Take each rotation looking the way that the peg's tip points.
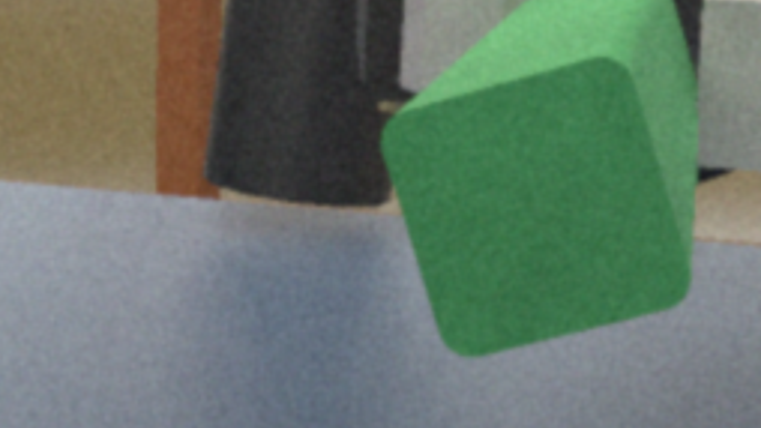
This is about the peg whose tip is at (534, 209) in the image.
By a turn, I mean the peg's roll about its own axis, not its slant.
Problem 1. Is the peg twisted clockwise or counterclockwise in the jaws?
clockwise
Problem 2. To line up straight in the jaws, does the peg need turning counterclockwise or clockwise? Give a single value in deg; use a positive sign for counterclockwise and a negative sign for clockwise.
21
